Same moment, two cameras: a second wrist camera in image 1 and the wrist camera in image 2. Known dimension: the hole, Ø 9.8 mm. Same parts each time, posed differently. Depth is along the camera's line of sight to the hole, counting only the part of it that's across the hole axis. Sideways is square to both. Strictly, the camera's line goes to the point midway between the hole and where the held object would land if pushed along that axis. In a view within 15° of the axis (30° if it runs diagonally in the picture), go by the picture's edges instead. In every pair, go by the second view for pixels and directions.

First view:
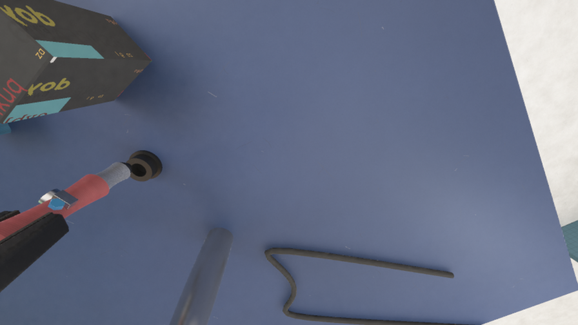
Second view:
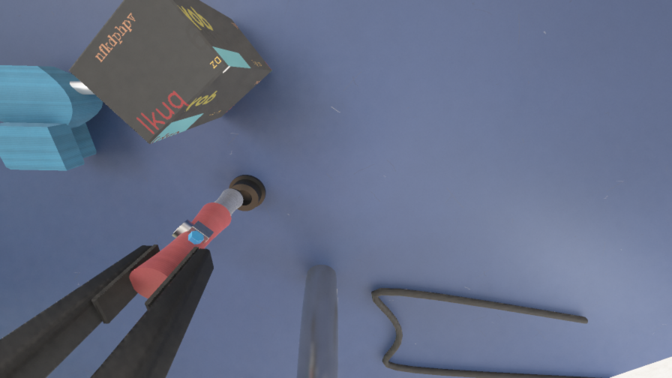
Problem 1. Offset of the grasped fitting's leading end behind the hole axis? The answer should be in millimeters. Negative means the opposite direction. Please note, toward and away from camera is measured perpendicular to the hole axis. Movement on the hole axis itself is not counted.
-4.7
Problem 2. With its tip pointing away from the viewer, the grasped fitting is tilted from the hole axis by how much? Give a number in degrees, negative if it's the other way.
-2
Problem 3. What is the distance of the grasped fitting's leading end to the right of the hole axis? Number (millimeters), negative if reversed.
-4.0
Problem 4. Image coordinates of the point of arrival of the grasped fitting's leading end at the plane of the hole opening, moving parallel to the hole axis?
[241, 187]
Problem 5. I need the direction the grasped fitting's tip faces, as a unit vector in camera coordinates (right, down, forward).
[0.06, -0.41, 0.91]

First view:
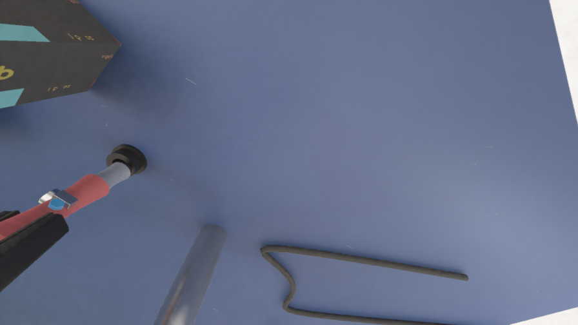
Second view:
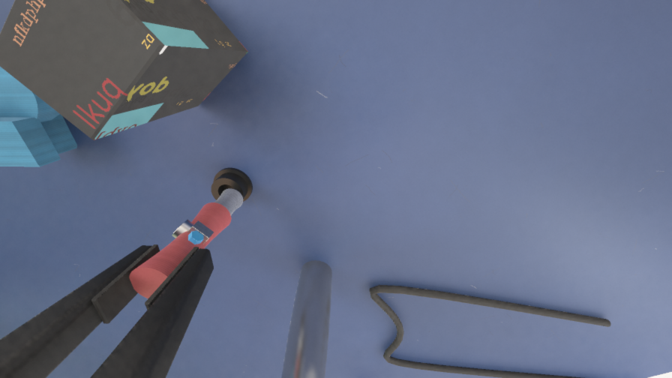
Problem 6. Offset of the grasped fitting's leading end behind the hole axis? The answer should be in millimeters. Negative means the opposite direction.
-3.8
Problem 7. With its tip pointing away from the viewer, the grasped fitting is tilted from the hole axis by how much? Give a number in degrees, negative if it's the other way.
2
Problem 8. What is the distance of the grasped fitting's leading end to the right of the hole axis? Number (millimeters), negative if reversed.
4.1
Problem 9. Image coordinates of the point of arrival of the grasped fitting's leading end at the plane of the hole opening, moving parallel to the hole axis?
[237, 192]
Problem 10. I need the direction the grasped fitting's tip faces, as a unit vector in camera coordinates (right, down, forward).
[0.06, -0.41, 0.91]
